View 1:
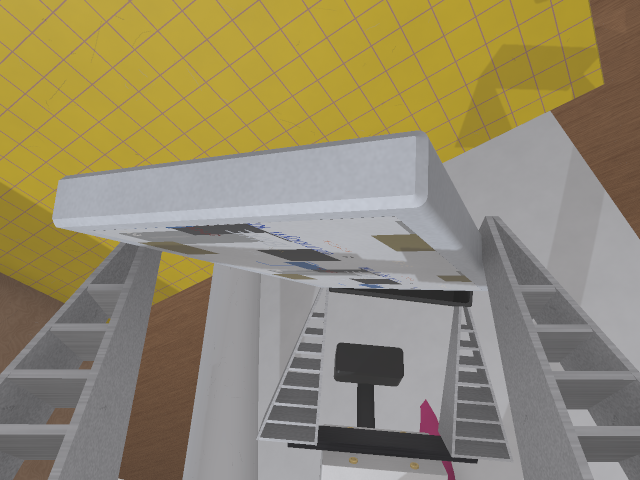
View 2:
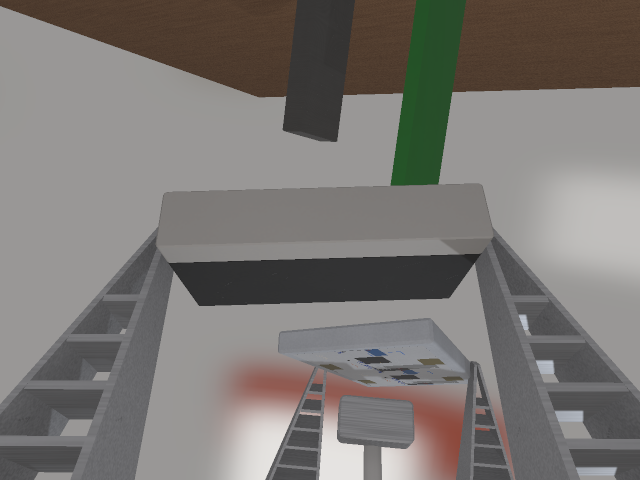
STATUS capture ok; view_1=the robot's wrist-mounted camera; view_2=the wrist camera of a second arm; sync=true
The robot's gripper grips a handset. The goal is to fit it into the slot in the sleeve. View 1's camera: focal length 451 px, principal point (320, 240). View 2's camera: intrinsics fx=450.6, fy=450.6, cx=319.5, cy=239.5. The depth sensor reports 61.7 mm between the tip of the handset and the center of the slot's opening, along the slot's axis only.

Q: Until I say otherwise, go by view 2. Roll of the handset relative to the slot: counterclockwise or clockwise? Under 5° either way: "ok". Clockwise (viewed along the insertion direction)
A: ok

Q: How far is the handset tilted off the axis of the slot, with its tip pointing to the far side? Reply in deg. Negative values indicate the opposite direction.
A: -5

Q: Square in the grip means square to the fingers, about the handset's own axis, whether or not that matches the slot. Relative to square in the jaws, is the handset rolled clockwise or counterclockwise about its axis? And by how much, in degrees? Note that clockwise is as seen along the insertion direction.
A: 4° clockwise

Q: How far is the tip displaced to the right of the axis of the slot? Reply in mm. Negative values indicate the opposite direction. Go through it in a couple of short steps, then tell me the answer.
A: Tip at (348, 336), slot at (323, 279)
Gap along the axis ≈ 61.7 mm
Pushed straight in, it lands at (360, 280)
Its miss has a component of 36.1 px right
Scale that way ≈ 3.28 px/mm
Offset = 36.1 / 3.28 = 11.0 mm
So: +11.0
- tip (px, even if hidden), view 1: (401, 276)
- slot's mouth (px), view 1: (402, 284)
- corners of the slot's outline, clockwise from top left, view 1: (335, 265), (470, 281), (469, 303), (333, 287)
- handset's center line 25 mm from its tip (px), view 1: (382, 268)
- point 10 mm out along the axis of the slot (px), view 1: (405, 283)
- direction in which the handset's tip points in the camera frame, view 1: [0.42, 0.19, 0.89]
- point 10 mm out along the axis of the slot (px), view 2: (323, 291)
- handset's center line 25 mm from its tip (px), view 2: (368, 347)
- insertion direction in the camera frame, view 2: [0.00, -0.47, -0.89]
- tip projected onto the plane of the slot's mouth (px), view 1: (381, 283)
